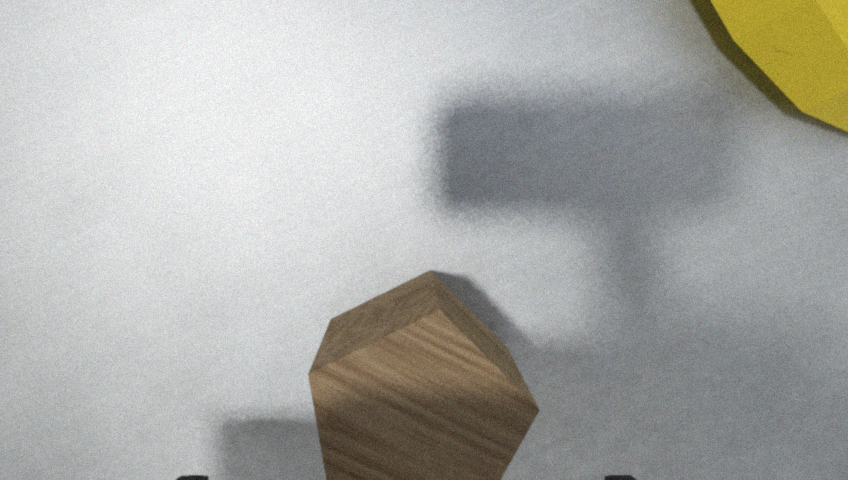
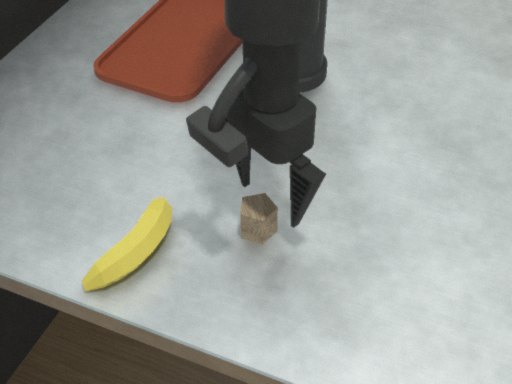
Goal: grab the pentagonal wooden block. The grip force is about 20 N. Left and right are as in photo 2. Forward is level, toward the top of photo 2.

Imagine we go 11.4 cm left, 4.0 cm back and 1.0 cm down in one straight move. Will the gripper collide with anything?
Yes.
